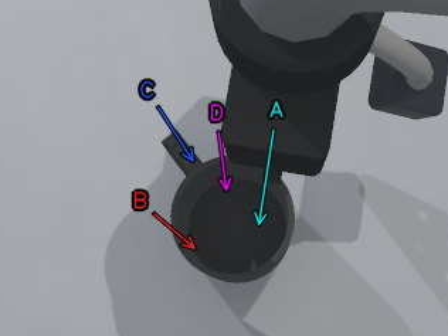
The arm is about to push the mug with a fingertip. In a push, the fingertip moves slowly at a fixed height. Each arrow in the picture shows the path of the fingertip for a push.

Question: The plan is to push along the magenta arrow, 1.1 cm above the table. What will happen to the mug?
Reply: It slides along with almost no turn.
